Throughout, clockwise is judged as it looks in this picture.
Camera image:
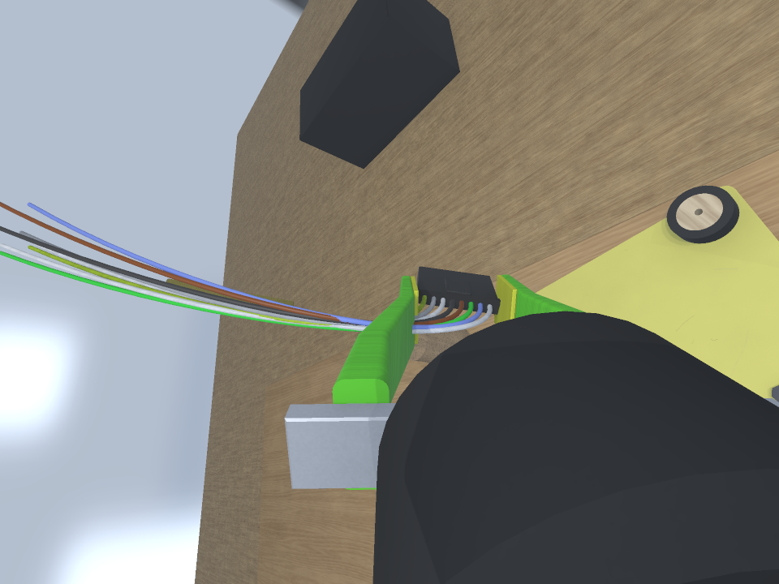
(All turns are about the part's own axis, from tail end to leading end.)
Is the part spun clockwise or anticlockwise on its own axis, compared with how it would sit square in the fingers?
Clockwise
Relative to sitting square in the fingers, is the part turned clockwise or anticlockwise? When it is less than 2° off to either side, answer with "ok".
Clockwise
